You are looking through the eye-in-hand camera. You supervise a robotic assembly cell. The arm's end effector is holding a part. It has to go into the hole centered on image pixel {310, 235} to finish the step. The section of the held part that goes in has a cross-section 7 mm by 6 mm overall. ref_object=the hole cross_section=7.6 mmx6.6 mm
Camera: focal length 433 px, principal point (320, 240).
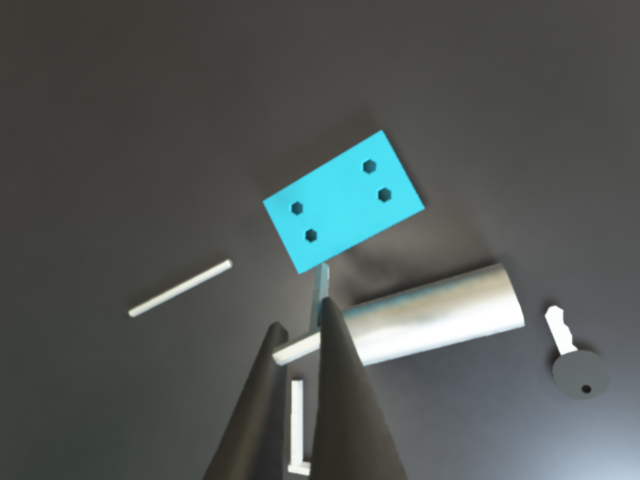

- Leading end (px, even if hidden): (322, 268)
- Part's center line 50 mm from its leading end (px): (316, 338)
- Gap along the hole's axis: 22.1 mm
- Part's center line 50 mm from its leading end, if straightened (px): (283, 283)
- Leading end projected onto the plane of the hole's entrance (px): (334, 263)

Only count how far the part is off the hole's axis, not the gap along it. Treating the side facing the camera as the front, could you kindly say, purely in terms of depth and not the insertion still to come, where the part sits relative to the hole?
In front of it

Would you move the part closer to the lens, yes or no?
No

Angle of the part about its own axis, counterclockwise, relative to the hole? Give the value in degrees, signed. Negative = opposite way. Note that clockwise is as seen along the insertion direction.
0

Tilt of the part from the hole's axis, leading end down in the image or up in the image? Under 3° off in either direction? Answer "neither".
Up

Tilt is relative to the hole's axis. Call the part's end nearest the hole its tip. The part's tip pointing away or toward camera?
away

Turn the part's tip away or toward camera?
toward
